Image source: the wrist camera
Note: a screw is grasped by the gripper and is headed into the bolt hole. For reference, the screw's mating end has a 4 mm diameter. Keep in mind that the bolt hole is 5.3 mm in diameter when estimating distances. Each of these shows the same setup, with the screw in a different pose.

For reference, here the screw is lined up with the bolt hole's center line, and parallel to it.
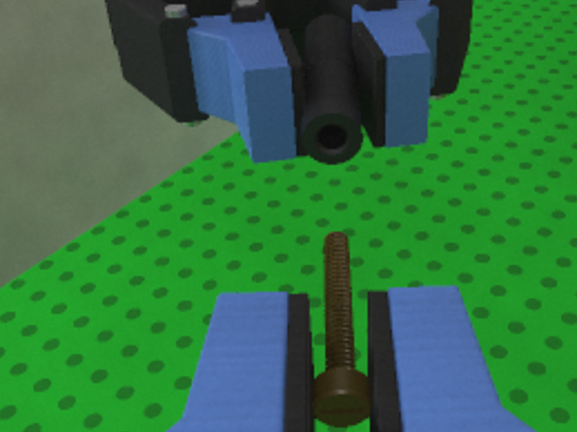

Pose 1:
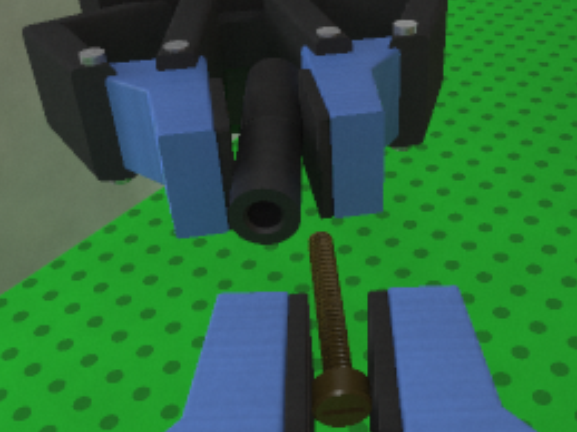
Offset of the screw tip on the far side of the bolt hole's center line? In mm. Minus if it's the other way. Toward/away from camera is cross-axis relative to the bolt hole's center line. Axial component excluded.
2.2

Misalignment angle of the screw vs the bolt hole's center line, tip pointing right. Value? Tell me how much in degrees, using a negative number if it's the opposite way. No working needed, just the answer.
-5

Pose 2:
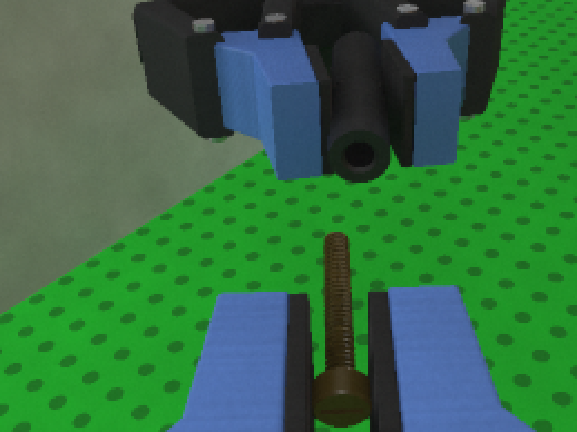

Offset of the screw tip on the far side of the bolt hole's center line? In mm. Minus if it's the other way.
0.2

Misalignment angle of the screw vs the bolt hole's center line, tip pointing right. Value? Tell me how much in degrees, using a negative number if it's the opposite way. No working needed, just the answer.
-2

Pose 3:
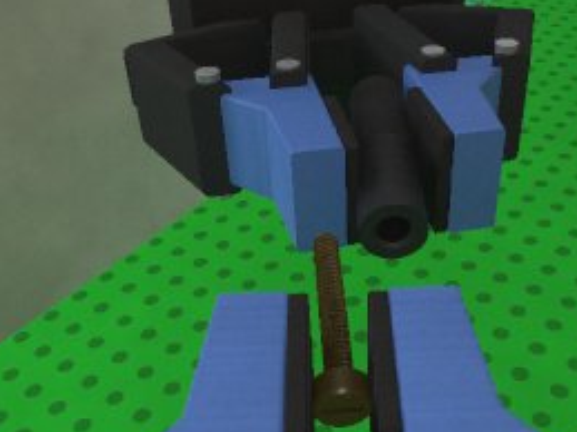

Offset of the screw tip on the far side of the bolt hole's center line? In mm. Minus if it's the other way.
-1.2

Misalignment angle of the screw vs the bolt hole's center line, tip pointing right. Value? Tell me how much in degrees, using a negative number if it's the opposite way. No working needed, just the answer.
-3

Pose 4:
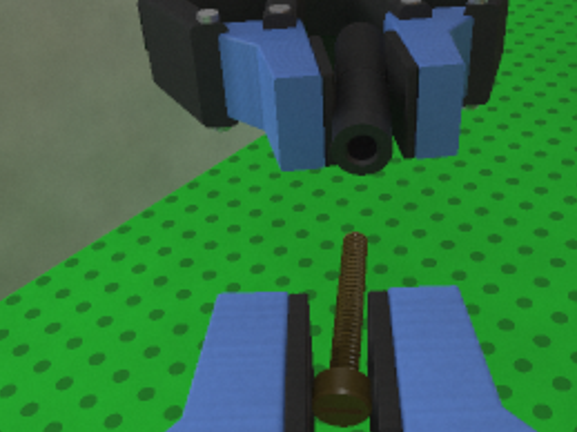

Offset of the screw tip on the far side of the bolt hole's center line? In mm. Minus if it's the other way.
-0.2

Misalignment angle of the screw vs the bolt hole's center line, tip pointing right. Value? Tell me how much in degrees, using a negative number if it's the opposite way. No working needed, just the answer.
3

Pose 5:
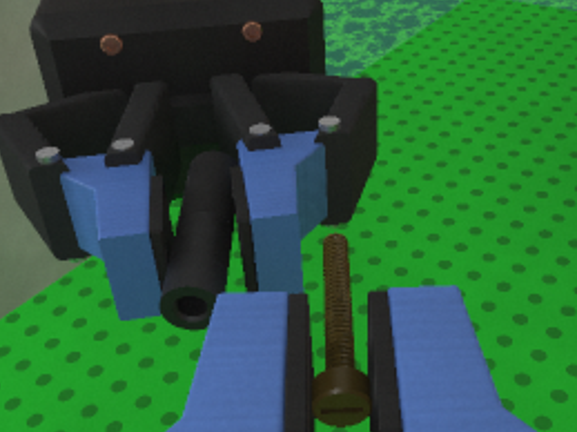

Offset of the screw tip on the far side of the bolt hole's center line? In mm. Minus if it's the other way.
-22.9

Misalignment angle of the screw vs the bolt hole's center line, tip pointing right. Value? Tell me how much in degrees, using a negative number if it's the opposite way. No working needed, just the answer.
0

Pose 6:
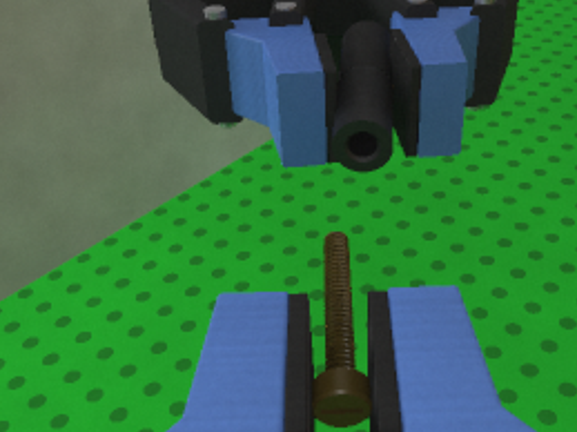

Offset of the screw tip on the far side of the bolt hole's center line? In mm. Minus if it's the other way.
0.2

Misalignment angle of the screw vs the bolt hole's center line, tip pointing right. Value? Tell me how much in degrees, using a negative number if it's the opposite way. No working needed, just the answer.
-4

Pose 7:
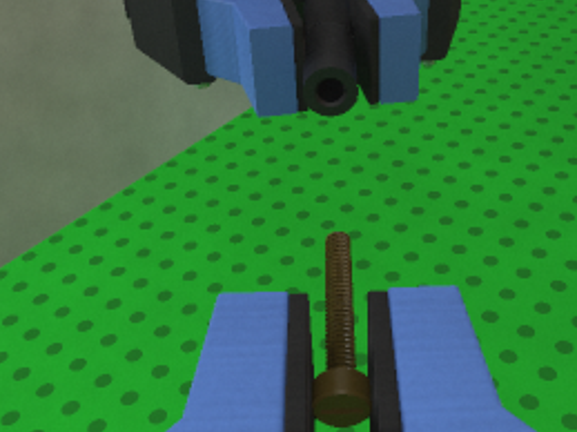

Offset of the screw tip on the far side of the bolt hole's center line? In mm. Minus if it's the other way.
0.2

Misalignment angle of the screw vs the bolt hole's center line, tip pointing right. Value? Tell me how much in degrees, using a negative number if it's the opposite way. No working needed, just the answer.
1
